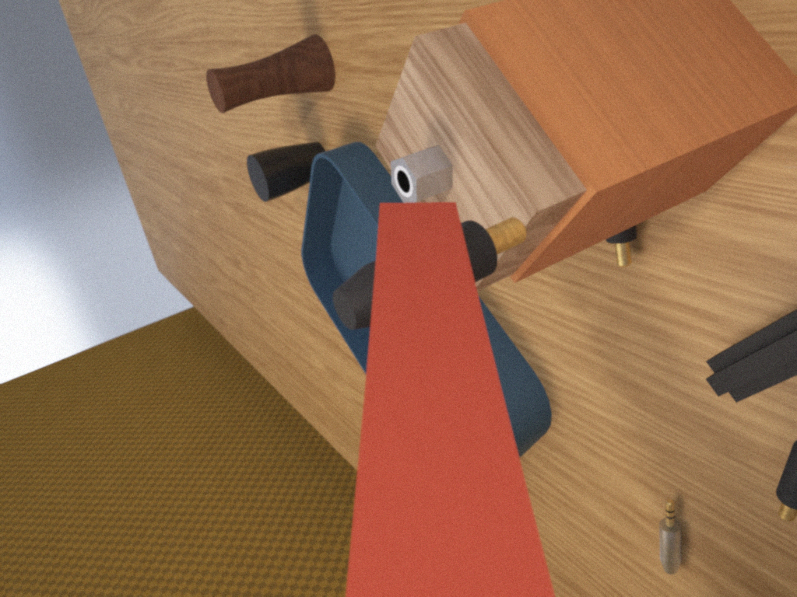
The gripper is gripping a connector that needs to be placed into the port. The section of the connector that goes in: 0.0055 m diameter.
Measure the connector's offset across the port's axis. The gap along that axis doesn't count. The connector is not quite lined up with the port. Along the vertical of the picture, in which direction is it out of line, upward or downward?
Downward
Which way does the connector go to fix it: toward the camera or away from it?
Away from the camera, 40 mm.
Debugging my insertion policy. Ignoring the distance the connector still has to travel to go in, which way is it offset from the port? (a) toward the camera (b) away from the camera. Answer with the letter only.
a
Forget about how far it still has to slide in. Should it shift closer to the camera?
No
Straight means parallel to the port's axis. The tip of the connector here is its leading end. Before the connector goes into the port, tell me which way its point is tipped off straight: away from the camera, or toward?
Away
